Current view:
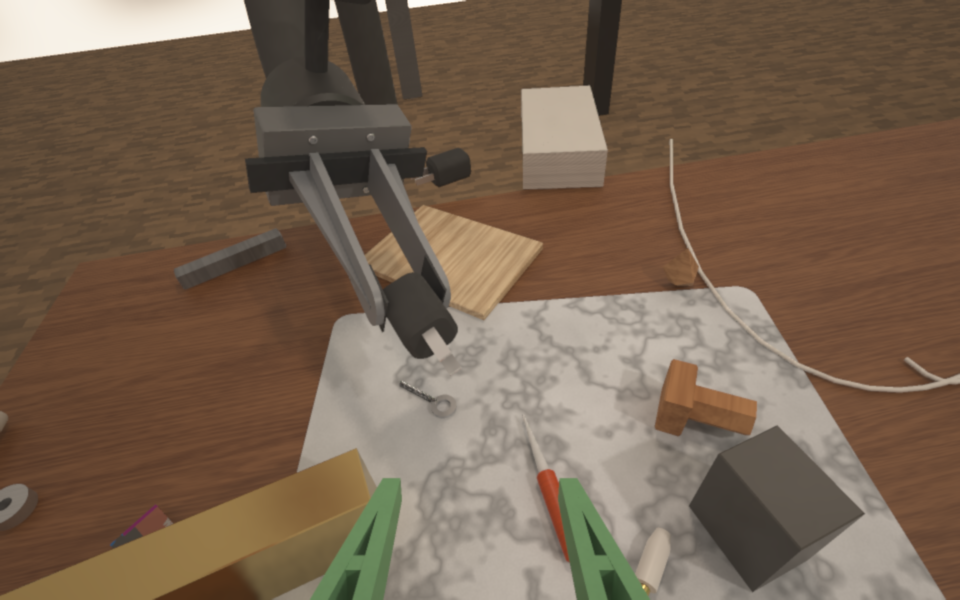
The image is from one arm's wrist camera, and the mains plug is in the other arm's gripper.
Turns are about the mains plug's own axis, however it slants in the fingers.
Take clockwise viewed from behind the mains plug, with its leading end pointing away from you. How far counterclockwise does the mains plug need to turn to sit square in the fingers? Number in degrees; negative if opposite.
29

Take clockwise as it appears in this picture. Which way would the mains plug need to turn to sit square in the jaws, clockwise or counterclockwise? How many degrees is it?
clockwise, 29 deg

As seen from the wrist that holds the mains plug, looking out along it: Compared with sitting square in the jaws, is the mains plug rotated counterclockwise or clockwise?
clockwise
